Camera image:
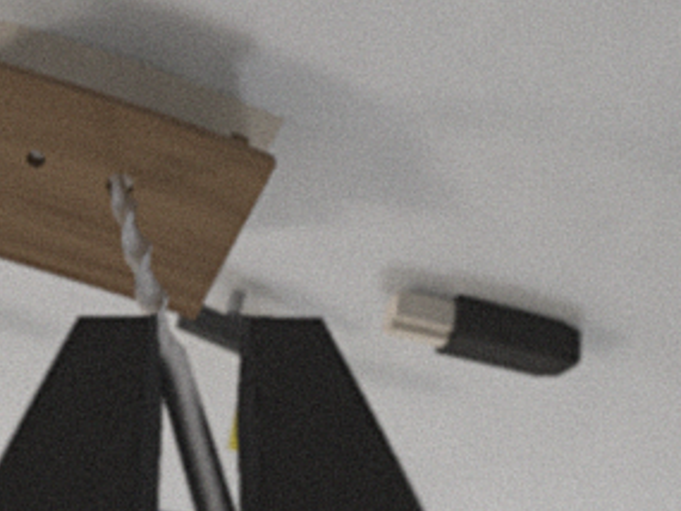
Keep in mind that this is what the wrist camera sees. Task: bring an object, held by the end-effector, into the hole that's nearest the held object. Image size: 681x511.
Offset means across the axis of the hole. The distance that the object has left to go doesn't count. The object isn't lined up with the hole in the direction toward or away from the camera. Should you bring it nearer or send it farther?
Farther
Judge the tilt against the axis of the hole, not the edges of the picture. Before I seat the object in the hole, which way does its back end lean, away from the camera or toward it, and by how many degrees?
Away from the camera, by 2 degrees.
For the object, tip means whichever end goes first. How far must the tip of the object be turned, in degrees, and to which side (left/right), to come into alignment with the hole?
15 degrees, right
